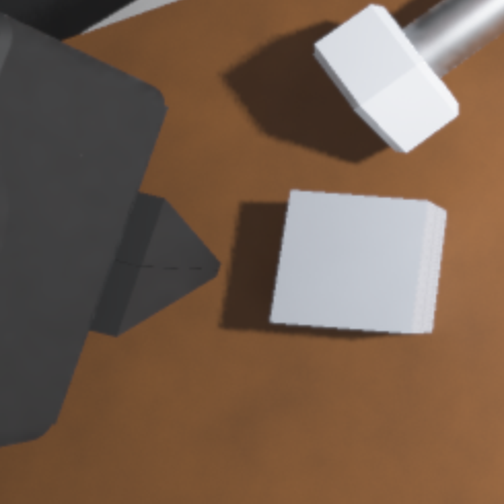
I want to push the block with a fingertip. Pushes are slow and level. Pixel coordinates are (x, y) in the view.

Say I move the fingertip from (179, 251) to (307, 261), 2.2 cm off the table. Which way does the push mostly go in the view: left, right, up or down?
right

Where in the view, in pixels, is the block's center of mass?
(363, 263)

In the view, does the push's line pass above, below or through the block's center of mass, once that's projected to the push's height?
Through it

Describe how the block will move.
It slides along with almost no turn.
